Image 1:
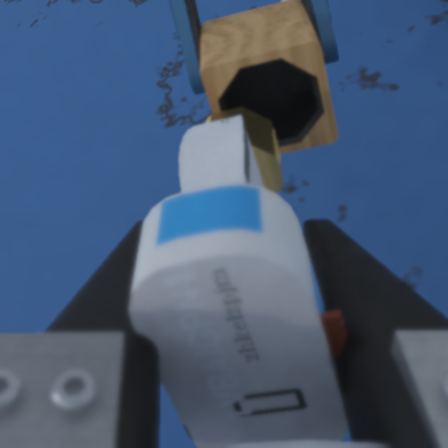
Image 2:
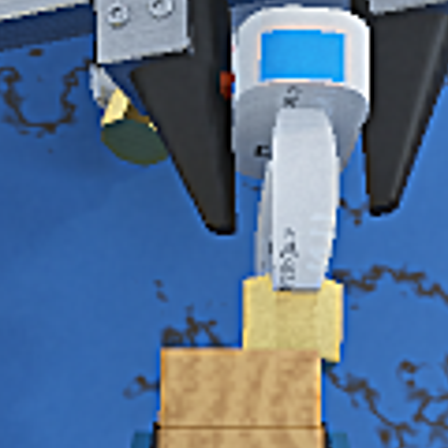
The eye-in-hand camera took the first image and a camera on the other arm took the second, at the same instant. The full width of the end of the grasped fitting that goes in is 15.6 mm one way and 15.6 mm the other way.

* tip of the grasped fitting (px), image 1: [237, 140]
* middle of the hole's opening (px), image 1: [271, 106]
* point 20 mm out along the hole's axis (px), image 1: [283, 165]
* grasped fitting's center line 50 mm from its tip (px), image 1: [242, 350]
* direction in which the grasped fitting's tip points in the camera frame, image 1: [0.09, -0.48, 0.87]
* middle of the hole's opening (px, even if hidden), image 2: [239, 363]
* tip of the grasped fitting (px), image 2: [289, 364]
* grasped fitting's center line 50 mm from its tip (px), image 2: [295, 86]
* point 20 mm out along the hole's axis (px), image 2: [238, 242]
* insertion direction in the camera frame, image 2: [0.00, 0.97, -0.26]
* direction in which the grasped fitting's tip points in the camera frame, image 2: [-0.04, 0.96, -0.26]
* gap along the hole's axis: 1.0 mm
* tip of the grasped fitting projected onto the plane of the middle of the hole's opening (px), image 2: [289, 370]
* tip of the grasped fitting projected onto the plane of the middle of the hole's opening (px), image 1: [236, 138]

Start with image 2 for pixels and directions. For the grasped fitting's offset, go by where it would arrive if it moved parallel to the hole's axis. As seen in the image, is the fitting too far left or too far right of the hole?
Too far right

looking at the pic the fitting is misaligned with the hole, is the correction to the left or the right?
to the left

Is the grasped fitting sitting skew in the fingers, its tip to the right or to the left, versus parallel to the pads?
left

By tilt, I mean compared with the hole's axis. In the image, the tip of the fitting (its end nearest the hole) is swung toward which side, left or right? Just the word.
left

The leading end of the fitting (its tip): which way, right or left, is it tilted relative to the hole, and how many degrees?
Left, 2.3°

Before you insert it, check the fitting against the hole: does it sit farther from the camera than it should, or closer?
Farther

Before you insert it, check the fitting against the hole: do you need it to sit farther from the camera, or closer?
Closer
